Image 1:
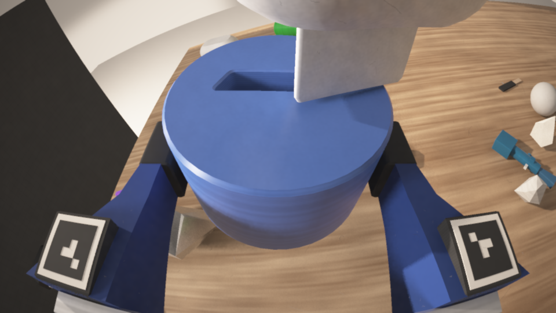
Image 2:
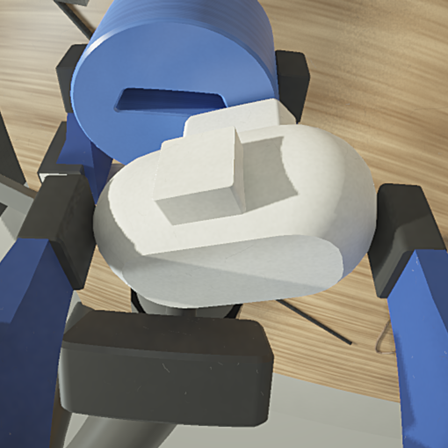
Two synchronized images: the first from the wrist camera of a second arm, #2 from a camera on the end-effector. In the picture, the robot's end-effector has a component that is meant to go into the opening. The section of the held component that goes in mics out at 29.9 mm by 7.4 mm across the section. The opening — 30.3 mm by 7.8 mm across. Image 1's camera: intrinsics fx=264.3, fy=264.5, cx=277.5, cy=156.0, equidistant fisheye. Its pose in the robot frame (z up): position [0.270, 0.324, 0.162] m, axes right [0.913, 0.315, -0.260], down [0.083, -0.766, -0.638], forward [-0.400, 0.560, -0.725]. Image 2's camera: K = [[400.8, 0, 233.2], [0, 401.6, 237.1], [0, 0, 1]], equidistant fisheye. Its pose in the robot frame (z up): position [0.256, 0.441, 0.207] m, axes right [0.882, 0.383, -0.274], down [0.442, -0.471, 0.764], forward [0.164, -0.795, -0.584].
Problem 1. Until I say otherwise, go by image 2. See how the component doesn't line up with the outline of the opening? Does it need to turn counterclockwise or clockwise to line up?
clockwise
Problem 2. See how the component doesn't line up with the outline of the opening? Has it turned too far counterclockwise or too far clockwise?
counterclockwise
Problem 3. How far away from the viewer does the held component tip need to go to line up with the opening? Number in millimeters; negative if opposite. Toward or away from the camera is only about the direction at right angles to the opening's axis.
-1
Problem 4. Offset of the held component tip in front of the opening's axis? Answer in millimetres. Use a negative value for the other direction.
-1
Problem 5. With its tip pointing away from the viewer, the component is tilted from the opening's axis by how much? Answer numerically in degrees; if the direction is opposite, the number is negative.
2
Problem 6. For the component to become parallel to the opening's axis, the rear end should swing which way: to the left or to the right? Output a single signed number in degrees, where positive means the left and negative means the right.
0
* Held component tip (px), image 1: (346, 82)
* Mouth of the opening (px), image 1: (278, 79)
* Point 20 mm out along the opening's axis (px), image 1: (277, 2)
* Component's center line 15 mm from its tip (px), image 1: (357, 24)
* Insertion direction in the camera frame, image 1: [0.00, 0.59, 0.81]
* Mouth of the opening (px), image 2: (172, 103)
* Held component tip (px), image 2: (235, 117)
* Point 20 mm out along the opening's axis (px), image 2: (160, 160)
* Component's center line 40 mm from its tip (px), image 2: (231, 251)
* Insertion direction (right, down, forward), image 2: [0.03, -0.85, 0.52]
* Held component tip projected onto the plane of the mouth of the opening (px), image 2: (235, 113)
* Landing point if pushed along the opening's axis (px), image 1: (345, 86)
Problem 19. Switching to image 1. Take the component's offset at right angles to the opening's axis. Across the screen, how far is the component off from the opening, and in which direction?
17 mm to the right
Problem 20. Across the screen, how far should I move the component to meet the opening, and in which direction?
17 mm to the left
